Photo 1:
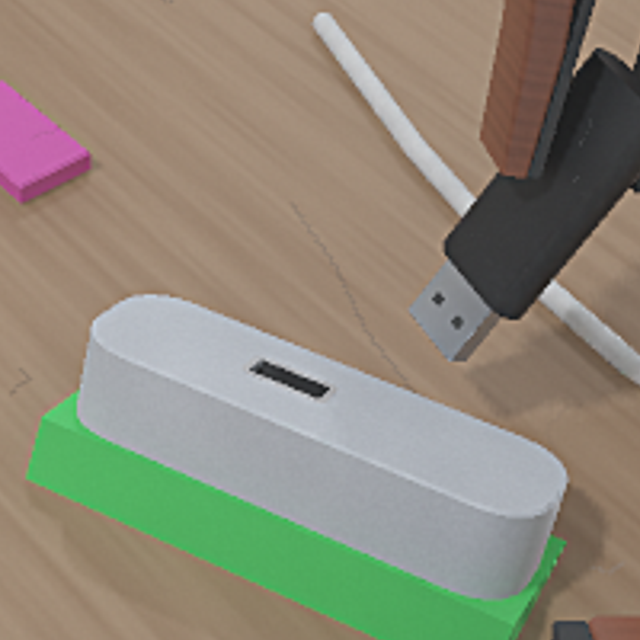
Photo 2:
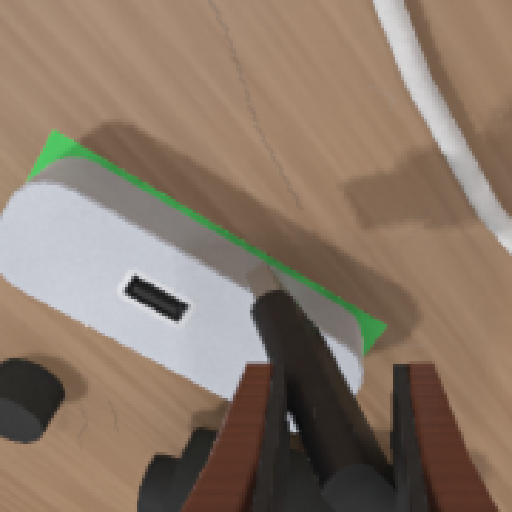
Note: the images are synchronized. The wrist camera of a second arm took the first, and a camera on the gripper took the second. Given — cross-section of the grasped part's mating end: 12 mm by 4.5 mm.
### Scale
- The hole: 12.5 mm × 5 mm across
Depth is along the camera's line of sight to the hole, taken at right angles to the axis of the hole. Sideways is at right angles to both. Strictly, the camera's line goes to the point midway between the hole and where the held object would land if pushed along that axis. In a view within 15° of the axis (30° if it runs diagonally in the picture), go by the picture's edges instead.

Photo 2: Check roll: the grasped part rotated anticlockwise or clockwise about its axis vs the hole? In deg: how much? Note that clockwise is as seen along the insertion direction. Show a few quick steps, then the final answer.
Across its tip, its midline runs from (261, 295) to (281, 281)
Matched to the hole, that would run from (265, 298) to (277, 279)
So it's rolled about 26° clockwise
=> Clockwise, 26°

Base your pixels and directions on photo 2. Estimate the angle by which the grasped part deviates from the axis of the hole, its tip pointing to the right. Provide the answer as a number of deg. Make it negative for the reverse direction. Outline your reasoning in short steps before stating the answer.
Tip at (271, 288)
50 mm back along its center line: (366, 496)
If it were straight, that would be at (235, 472)
The difference has a component of 136.2 px to the right
At about 7.79 px/mm, that's 136.2 / 7.79 = 17.5 mm
Its rear end leans asin(17.5 / 50) = 20° that way, so its tip points to the left
=> -20

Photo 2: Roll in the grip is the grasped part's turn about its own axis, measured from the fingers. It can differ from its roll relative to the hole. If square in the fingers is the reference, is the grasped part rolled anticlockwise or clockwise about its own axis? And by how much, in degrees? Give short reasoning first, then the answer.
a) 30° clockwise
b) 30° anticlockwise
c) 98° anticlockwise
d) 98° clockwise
Across its tip, its midline runs from (261, 295) to (281, 281)
Square in the fingers, that would run from (259, 291) to (283, 286)
So it's rolled about 30° anticlockwise
=> b

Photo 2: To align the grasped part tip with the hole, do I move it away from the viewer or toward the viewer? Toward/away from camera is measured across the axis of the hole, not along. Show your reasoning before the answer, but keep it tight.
Photo 2: tip at (271, 288), hole at (156, 299)
Photo 1: tip at (435, 336), hole at (289, 379)
Let g be the gap along the axis, d the offset away from photo 2's camera, and s the offset to the right in photo 2
s ≈ 19.8 mm
In photo 2 it looks -10.5 mm out along the axis: 0.51 g + 0.85 d - 0.11 s = -10.5
In photo 1 it looks 12.4 mm out along the axis: 0.88 g - 0.47 d - 0.04 s = 12.4
Solving: g = 7.4 mm, d = -14.2 mm
=> Away

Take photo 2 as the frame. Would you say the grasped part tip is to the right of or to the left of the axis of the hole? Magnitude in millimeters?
Right, 19.8 mm
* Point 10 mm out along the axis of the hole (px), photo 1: (303, 323)
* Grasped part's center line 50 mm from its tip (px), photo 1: (631, 94)
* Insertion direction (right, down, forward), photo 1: [-0.19, 0.86, 0.47]
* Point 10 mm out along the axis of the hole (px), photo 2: (143, 324)
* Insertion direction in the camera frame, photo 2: [0.00, -0.41, 0.91]
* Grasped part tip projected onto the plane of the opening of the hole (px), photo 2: (275, 271)
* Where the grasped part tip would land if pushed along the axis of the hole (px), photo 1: (424, 376)
